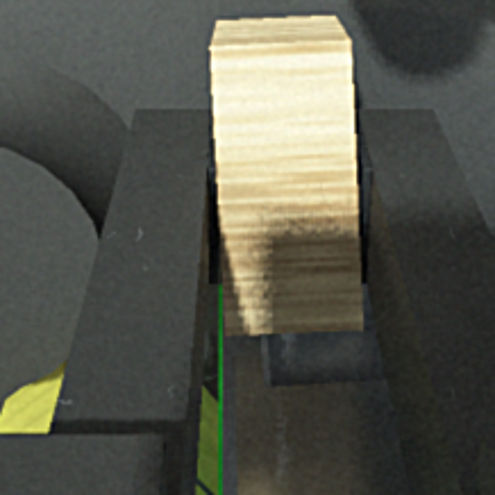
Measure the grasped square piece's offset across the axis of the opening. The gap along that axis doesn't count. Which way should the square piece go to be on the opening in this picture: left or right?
right
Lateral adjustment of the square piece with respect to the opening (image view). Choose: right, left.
Right
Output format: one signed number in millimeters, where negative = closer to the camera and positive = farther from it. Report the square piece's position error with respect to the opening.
-6
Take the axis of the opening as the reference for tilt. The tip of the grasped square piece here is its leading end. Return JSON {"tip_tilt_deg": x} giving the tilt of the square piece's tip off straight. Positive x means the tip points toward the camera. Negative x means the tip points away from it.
{"tip_tilt_deg": 9}
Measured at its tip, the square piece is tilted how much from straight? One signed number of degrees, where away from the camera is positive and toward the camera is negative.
-9°
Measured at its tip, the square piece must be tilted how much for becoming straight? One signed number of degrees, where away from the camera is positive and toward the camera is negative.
+9°
